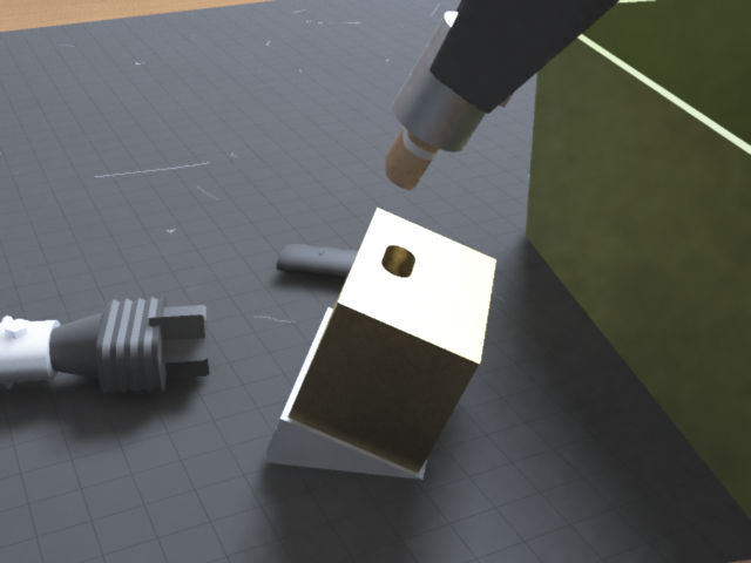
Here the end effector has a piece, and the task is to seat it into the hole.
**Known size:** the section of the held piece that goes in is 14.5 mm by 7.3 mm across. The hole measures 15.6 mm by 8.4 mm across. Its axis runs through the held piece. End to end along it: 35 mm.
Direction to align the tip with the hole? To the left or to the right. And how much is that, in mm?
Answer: 8.5 mm right
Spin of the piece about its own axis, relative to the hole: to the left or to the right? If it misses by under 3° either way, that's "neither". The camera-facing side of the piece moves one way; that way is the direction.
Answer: right
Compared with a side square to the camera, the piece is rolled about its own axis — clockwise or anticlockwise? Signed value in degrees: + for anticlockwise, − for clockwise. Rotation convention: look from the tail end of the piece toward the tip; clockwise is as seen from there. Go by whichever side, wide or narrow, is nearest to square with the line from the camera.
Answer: 14
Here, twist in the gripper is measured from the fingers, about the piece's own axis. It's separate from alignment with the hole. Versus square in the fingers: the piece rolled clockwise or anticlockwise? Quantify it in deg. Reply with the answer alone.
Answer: 10° anticlockwise
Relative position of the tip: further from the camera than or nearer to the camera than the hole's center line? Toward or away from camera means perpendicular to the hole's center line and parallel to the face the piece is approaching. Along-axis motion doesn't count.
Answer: nearer
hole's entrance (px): (398, 261)
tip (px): (399, 172)
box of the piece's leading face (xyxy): [385, 156, 413, 189]
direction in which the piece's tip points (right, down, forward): [-0.47, 0.74, 0.48]
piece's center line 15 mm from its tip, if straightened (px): (425, 113)
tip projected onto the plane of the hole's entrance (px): (352, 278)
